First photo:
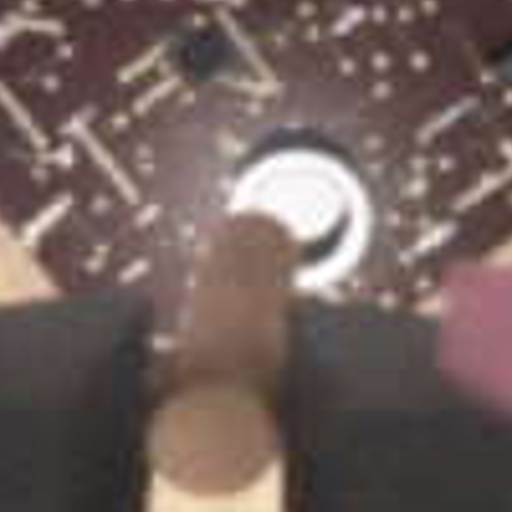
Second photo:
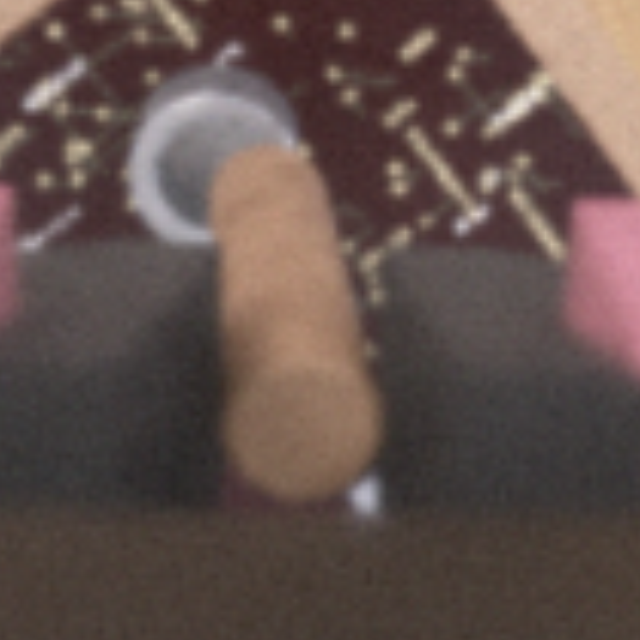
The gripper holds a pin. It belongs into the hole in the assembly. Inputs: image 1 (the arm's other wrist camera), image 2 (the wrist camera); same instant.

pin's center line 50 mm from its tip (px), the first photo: x=211, y=439
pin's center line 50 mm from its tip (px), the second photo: x=304, y=431
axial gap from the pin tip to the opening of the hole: 9.9 mm
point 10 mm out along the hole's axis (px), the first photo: x=300, y=245
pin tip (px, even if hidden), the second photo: x=267, y=198

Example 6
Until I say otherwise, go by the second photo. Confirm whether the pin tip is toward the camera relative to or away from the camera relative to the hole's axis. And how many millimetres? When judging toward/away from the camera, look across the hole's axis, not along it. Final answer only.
toward, 1.2 mm

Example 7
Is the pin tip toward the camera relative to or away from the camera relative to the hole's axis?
toward

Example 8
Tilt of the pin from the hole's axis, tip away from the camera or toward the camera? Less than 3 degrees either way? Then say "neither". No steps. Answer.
neither
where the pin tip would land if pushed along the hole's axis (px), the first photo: x=255, y=229
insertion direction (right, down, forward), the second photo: [-0.10, -0.37, 0.92]
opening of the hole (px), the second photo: x=215, y=178
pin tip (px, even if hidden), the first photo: x=254, y=253
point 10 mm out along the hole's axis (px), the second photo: x=212, y=209
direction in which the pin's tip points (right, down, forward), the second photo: [-0.15, -0.37, 0.92]
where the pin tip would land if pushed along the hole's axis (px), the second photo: x=267, y=168
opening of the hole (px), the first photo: x=299, y=221

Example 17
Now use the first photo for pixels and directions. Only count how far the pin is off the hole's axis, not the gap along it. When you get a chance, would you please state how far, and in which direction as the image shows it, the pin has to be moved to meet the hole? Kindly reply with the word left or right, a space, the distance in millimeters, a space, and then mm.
right 4.7 mm

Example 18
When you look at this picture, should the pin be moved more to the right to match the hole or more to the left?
right
